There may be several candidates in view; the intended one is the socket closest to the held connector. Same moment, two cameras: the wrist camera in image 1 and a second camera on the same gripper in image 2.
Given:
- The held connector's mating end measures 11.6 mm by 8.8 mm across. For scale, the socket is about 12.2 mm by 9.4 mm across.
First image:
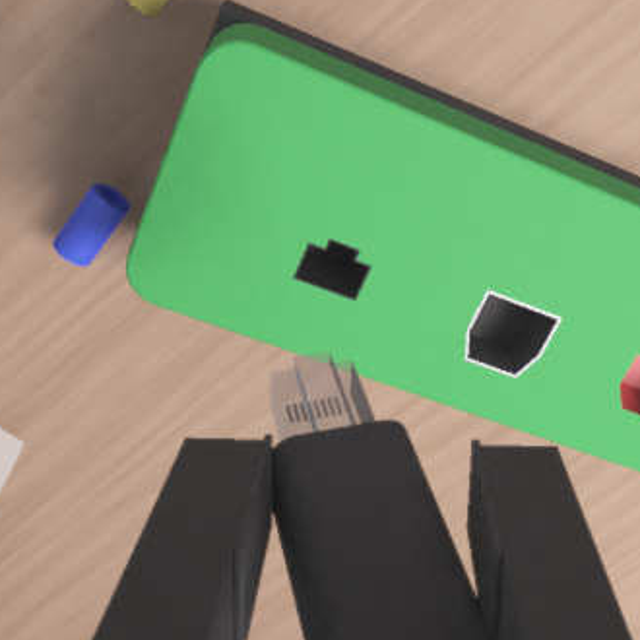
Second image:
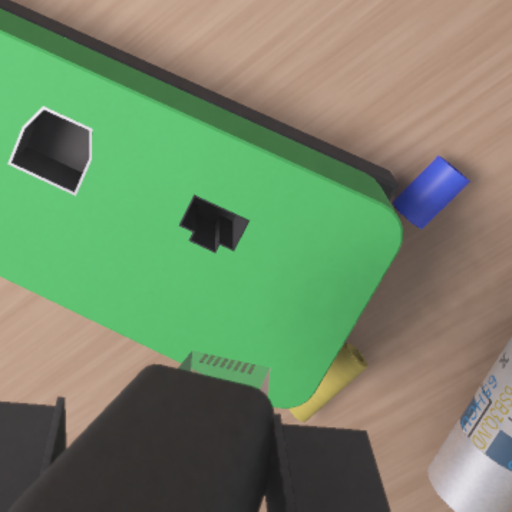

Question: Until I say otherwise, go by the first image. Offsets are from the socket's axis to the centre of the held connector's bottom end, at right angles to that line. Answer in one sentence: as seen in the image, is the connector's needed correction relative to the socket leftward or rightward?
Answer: Its needed correction is rightward.
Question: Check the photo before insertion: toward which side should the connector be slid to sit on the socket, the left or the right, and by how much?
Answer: The right, 3.6 mm
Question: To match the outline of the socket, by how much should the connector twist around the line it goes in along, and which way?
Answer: Clockwise, 22°.
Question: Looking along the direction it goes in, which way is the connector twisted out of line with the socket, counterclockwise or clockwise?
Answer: It's twisted 22° counterclockwise out of line.
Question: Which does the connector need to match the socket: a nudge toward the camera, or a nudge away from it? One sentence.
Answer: It needs a nudge away from the camera.
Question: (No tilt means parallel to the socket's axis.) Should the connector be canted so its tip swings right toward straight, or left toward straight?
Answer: Right
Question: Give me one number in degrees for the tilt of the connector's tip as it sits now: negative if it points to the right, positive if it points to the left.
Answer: +13°
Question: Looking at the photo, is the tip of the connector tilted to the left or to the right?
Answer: To the left.
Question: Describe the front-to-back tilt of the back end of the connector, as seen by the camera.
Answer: Leaning away from the camera
